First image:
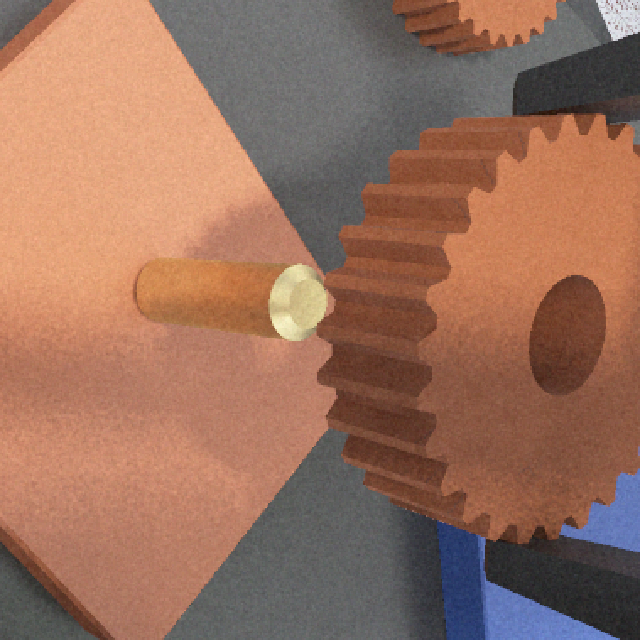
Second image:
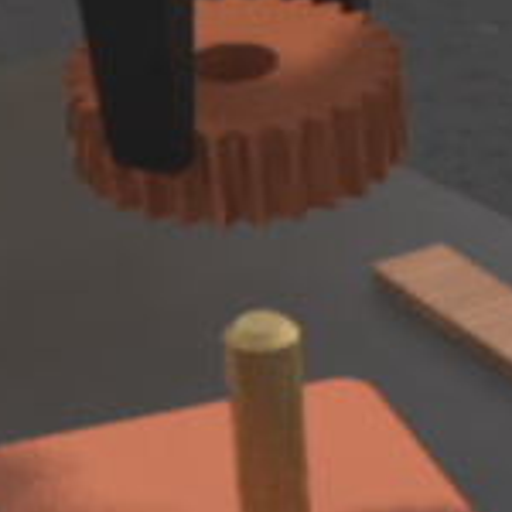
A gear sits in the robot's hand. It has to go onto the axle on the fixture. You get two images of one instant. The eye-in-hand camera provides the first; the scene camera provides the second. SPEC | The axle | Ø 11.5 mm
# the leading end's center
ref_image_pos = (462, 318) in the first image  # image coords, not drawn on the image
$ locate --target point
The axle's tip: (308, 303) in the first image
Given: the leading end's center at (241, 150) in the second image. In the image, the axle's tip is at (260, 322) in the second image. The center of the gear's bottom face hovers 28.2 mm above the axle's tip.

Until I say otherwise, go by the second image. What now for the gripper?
Tilt the gear's back end 3° away from the camera, pivoting on its leading end. Move the gear 1.0 mm right. Then slide it straight on.
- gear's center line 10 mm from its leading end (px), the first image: (535, 330)
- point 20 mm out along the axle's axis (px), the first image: (416, 314)
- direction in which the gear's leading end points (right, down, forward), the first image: [-0.50, -0.16, 0.85]
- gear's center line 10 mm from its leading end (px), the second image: (235, 88)
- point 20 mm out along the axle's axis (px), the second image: (252, 202)
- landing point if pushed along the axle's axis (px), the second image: (253, 320)
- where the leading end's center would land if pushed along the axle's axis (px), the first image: (301, 303)
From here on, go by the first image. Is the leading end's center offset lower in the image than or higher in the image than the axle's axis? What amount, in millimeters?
0.0 mm
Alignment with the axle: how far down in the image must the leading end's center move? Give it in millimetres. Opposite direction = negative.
0.0
